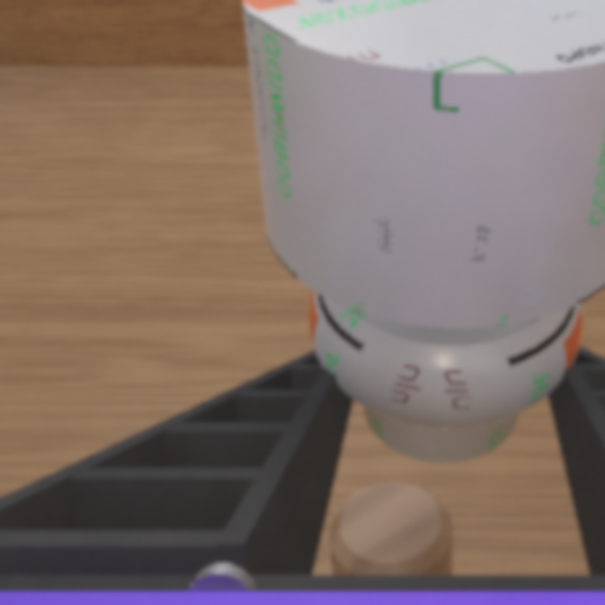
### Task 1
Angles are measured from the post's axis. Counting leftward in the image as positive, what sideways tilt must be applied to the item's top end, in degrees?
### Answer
2°

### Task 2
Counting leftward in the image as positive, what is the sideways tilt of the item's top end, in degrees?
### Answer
-2°

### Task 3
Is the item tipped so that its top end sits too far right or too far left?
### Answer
right

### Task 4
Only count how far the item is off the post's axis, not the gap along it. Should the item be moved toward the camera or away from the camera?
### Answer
toward the camera

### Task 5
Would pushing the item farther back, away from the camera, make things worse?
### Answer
Yes

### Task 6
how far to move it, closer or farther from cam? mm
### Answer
closer, 7.5 mm

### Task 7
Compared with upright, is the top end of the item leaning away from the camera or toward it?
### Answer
toward

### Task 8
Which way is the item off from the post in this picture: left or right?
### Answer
right

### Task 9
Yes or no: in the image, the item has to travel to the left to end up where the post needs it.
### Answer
Yes

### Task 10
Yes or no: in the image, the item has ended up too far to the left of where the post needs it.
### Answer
No
